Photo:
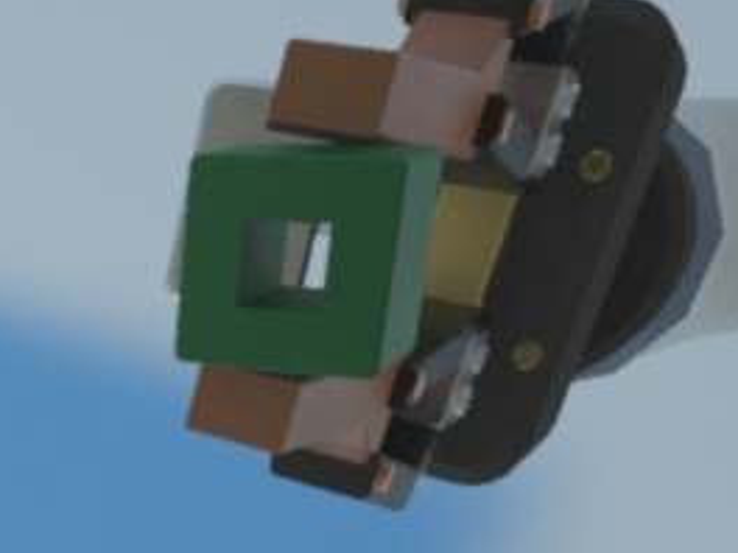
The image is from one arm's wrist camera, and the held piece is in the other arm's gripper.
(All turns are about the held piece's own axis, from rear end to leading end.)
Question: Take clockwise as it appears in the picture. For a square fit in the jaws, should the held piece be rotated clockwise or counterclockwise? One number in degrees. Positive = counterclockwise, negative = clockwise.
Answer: -8
